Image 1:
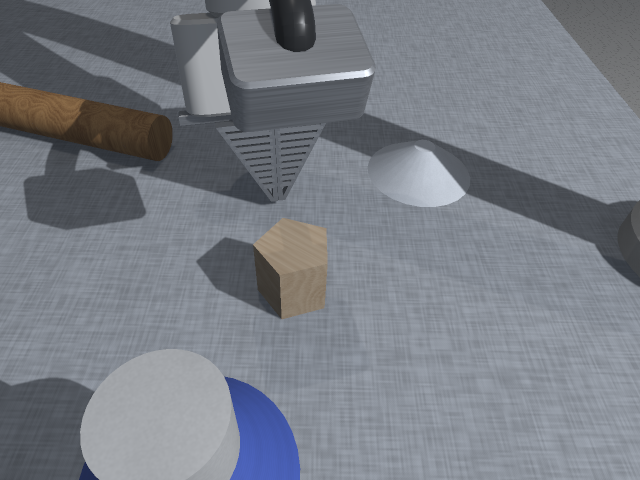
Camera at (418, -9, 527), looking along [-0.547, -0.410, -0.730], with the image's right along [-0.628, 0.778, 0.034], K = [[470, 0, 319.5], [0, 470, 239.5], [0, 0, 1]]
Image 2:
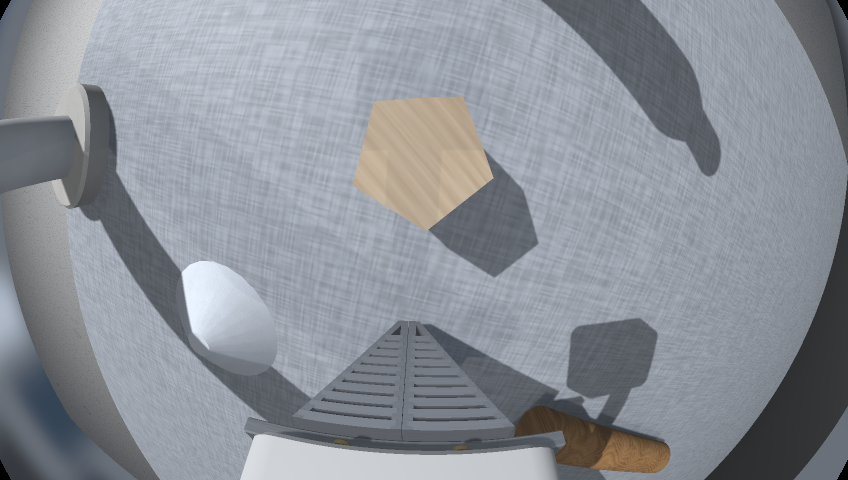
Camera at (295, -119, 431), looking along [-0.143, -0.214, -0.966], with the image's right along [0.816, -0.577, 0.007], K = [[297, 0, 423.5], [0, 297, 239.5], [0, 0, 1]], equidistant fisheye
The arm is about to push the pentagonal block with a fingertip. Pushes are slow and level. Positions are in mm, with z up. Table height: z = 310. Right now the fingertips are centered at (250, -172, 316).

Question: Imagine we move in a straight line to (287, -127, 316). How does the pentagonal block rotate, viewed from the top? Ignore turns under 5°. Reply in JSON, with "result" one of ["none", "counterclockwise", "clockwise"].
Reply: {"result": "none"}

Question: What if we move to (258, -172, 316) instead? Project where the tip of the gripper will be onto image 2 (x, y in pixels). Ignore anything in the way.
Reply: (425, 315)
